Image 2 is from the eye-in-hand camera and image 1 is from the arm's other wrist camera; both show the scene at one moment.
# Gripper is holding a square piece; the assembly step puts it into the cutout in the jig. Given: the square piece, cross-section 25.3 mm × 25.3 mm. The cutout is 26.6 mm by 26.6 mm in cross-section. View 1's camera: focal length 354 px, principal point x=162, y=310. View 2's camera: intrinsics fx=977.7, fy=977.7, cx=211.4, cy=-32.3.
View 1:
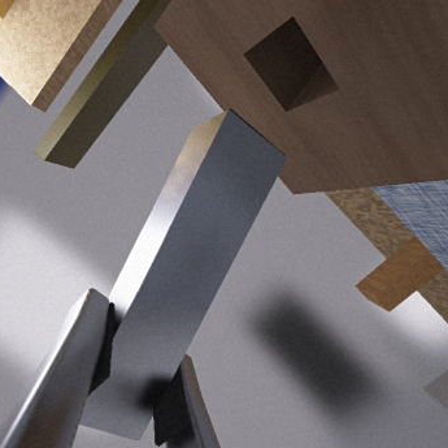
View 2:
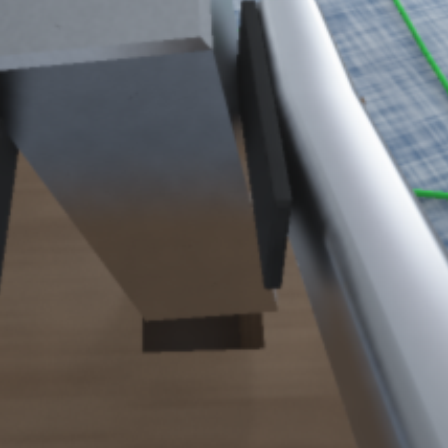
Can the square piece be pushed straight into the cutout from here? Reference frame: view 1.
Not yet. Swing the square piece's rear end 10 degrees left and 4 degrees closer to the camera, pivoting on its tip. Then push it straight in.
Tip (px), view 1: x=239, y=139
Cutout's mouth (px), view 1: x=288, y=70
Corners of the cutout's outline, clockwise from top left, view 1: x=243, y=54, x=293, y=16, x=339, y=89, x=285, y=111
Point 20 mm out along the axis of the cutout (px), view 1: x=254, y=117
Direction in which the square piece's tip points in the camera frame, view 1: [0.46, -0.89, -0.07]
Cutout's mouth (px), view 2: x=201, y=288
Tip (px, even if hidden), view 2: x=209, y=251
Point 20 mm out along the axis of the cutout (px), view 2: x=207, y=263
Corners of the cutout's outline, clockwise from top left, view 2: x=141, y=230, x=256, y=228, x=264, y=348, x=142, y=352
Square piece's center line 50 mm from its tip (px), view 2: x=170, y=156
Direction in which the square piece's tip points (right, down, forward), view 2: [0.12, 0.54, 0.84]
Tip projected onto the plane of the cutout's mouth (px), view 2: x=200, y=289
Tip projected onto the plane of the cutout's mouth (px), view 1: x=289, y=70
